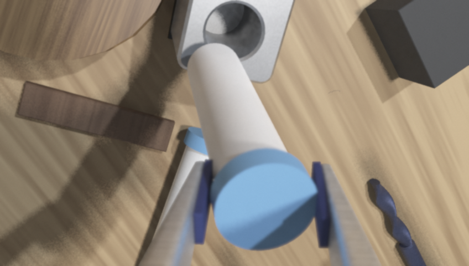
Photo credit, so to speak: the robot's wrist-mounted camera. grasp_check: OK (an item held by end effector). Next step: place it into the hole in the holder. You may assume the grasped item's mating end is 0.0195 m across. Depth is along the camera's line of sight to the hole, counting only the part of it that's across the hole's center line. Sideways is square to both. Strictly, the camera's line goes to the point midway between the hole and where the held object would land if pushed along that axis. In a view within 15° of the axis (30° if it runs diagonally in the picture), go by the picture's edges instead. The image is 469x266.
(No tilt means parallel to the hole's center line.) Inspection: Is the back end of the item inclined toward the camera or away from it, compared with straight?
The back end is inclined 2° away from the camera.

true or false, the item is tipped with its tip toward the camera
true

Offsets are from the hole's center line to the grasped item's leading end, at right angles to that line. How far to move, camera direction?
5 mm toward the camera.

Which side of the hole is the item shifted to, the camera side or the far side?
The far side, 5 mm.

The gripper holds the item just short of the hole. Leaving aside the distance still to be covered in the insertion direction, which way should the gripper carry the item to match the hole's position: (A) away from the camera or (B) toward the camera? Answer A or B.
B

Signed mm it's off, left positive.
13 mm
